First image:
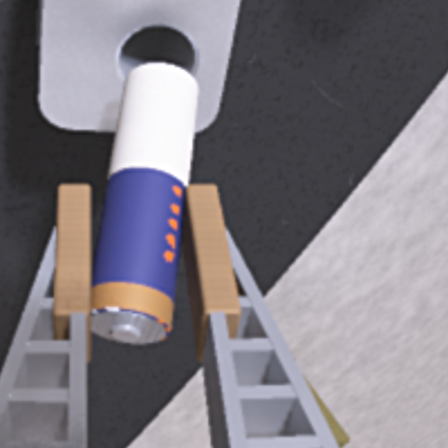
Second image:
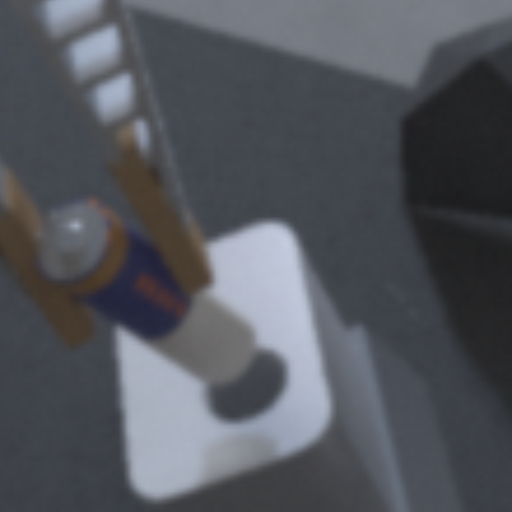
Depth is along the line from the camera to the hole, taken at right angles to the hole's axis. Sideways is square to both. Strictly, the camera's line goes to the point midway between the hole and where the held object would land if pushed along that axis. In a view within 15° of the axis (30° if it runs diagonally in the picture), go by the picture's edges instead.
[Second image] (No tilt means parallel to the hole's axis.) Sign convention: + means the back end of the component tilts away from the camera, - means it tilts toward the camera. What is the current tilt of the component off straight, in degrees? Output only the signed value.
-15

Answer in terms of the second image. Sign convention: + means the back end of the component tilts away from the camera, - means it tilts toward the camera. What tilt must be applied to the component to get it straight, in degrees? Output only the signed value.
+15

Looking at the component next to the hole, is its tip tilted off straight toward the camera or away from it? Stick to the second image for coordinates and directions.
Its tip is tilted off away from the camera.

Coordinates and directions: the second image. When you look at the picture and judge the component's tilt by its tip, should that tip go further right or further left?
The tip should go further left.

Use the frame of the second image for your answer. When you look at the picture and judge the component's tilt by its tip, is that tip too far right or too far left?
The tip is too far right.
